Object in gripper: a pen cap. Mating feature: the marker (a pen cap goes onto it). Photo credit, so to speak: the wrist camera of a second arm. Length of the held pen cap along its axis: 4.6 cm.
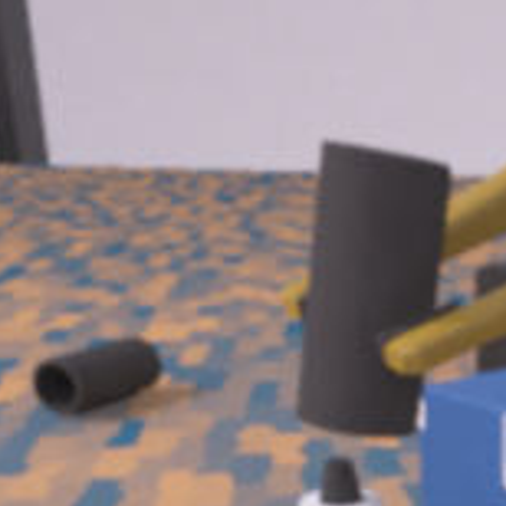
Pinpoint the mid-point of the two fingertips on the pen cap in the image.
(340, 332)

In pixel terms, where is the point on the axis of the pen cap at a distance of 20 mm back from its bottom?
(370, 308)

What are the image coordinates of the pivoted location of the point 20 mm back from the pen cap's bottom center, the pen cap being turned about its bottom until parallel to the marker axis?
(350, 307)

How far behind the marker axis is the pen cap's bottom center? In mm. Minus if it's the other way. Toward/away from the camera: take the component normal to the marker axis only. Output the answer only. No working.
1

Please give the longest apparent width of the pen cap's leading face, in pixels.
123

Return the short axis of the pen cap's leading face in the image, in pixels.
28

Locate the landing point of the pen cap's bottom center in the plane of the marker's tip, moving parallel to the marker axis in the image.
(359, 459)

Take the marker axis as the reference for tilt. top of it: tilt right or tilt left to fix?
left

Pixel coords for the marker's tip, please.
(338, 461)

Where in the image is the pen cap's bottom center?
(357, 422)
